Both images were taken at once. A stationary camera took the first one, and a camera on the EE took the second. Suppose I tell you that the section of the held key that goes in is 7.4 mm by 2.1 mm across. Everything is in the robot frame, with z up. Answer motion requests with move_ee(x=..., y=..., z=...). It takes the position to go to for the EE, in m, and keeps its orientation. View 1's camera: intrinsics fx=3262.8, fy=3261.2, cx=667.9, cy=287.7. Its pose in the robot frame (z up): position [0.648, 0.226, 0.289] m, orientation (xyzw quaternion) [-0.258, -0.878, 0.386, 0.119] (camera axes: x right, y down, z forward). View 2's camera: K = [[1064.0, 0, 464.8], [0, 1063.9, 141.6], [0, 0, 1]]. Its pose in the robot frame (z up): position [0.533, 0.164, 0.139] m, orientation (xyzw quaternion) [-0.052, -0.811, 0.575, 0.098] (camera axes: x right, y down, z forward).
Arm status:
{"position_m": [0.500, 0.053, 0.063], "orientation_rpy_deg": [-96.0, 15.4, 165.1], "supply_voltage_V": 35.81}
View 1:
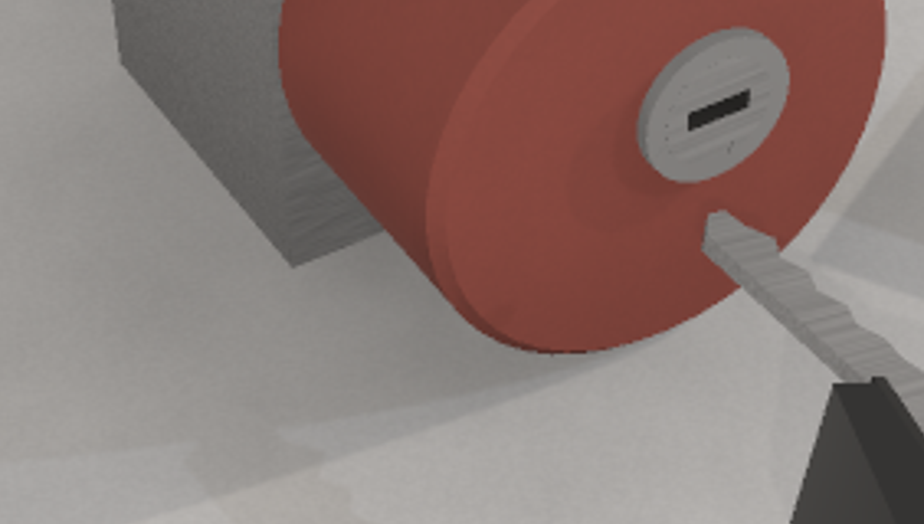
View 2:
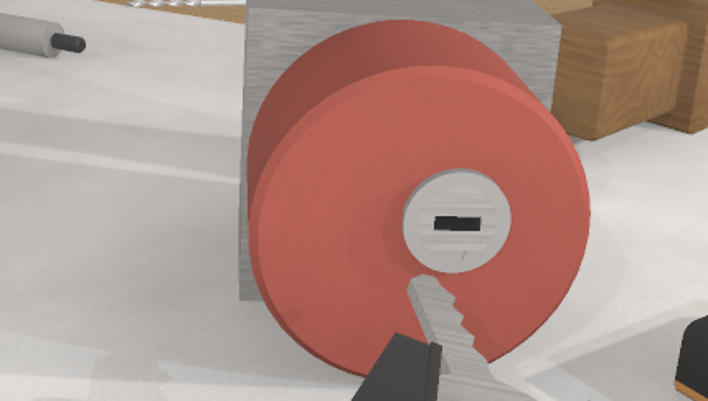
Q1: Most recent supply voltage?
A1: 35.81 V
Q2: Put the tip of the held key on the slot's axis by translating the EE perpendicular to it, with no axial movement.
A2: move_ee(x=0.494, y=0.053, z=0.069)
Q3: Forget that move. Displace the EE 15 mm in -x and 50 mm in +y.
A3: move_ee(x=0.485, y=0.103, z=0.063)
